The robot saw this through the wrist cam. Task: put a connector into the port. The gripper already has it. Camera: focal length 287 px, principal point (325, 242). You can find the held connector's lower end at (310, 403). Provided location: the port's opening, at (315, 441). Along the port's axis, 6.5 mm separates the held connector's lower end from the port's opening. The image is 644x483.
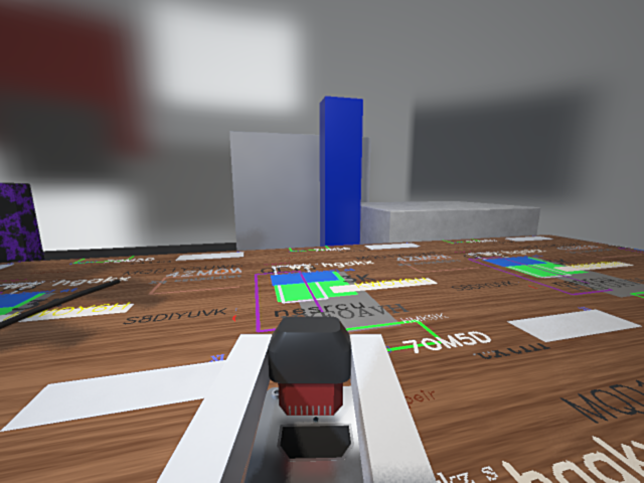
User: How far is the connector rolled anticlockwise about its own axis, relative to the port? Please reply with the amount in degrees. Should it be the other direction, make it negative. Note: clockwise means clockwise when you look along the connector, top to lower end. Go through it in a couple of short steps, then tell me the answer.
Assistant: Across its lower end, its midline runs from (279, 403) to (342, 403)
Matched to the port, that would run from (279, 404) to (342, 402)
So it's rolled about 1° clockwise
Final answer: -1

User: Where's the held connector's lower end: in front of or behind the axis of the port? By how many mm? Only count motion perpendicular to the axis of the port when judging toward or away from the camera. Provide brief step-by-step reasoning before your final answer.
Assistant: Lower end at (310, 403), port at (315, 441)
Gap along the axis ≈ 6.5 mm
Pushed straight in, it lands at (311, 418)
Its miss has a component of 22.4 px away from the viewer
Scale that way ≈ 2.37 px/mm
Offset = 22.4 / 2.37 = 9.5 mm
Final answer: behind, 9.5 mm

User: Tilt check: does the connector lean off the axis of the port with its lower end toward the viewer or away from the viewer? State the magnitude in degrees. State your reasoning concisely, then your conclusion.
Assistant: If it were straight, the connector would be seen about 50° from end-on
It's seen about 50° from end-on
Its top leans 50 - 50 = 0°
Final answer: 0°

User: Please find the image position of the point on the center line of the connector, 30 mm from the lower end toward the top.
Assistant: (310, 327)

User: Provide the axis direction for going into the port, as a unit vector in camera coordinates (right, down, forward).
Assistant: [0.00, 0.98, 0.19]

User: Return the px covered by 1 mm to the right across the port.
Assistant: 3.0

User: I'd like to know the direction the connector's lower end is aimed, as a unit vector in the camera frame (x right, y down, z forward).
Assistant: [0.00, 0.98, 0.19]

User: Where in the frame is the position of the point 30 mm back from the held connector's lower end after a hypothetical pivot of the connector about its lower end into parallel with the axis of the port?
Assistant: (310, 327)
